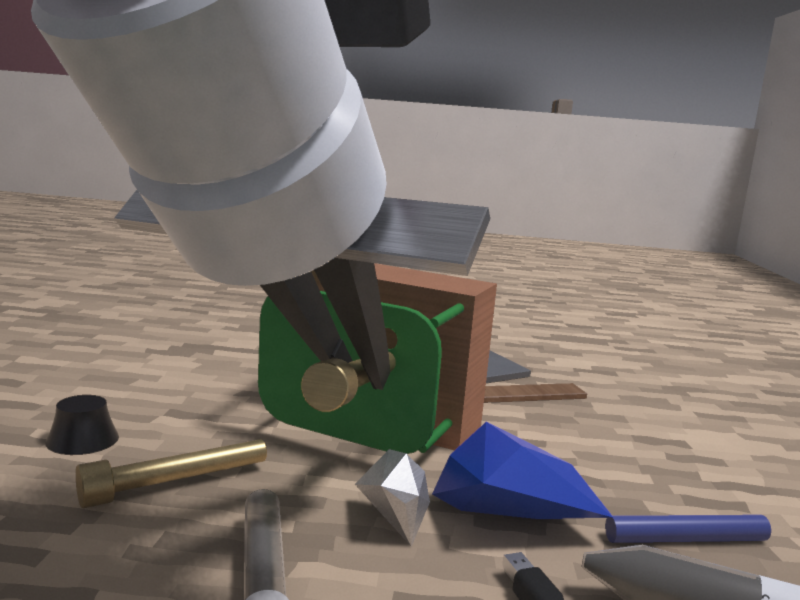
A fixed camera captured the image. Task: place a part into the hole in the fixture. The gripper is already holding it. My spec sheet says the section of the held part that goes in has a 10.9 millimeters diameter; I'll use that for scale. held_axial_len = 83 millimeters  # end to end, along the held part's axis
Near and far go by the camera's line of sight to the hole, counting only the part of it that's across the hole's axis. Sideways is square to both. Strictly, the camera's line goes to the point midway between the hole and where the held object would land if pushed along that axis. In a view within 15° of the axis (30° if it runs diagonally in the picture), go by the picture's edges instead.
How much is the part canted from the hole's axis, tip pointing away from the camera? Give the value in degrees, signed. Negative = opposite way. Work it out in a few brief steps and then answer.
If it were straight, the part would be seen about 30° from end-on
It's seen about 17° from end-on
Its rear end leans 30 - 17 = 13° closer to the camera, so its tip points farther from the camera
Answer: 13
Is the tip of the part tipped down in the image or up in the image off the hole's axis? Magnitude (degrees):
Down, 3 degrees
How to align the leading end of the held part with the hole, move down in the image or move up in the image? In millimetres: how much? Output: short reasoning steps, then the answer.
Tip at [385, 362], hole at [386, 339]
Gap along the axis ≈ 3.5 mm
Pushed straight in, it lands at [388, 360]
Its miss has a component of 18.9 px down in the image
Scale that way ≈ 2.06 px/mm
Offset = 18.9 / 2.06 = 9.2 mm
Answer: Up, 9.2 mm
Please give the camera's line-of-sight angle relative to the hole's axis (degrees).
29 degrees
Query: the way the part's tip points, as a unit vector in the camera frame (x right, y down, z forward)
[0.25, -0.03, 0.97]
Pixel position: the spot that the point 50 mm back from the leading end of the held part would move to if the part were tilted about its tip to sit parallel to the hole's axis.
[333, 393]
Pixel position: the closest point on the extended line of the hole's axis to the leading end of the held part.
[382, 341]
